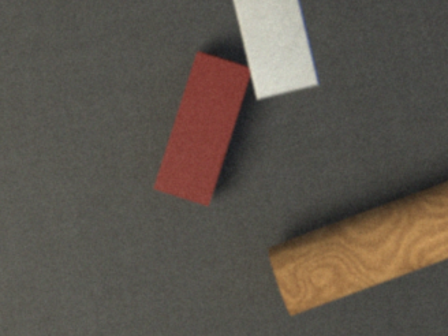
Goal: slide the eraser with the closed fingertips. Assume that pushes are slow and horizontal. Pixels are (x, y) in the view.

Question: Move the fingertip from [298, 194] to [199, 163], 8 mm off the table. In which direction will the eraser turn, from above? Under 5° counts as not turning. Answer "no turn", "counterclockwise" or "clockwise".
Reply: clockwise

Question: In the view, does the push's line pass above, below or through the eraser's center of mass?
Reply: Below it

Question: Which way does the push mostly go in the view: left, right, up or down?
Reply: left
